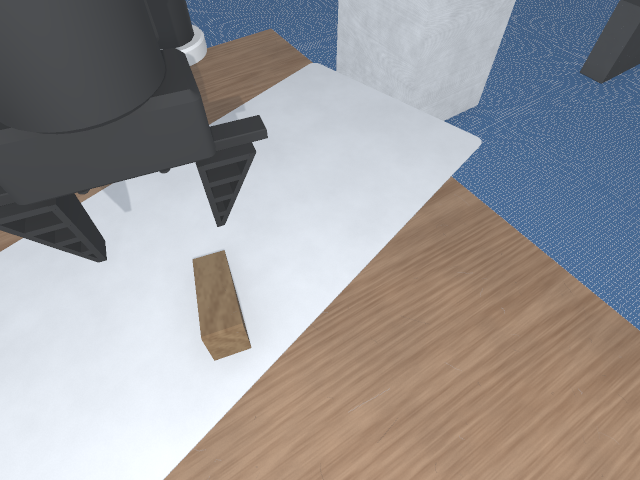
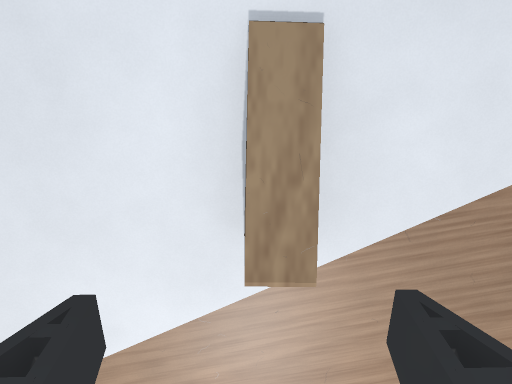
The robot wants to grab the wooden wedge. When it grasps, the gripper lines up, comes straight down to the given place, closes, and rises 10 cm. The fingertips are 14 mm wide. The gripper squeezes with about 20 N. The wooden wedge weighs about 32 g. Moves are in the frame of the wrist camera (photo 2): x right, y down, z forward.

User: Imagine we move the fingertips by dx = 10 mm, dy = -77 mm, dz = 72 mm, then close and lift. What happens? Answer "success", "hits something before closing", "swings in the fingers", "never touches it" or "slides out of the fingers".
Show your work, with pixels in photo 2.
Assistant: Open fingertips: (196, 60) and (358, 59)
Their height above the table: 3 mm
Way in: clear.
The fingers overlap it by 8 mm from their tips.
Width at the pads: 27 mm
Once gripped, the pads press on it head-on.
Weight: about 32 g
Center of mass: (280, 181), 45 mm horizontally from the middle of where it's gripped
The pads can hold that.
Answer: success

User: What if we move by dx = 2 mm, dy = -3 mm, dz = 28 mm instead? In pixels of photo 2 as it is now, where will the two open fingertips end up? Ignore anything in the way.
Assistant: (146, 280) and (367, 276)

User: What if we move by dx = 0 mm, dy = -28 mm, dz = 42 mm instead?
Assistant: (150, 188) and (349, 186)

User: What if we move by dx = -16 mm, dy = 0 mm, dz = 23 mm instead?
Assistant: (73, 295) and (305, 291)
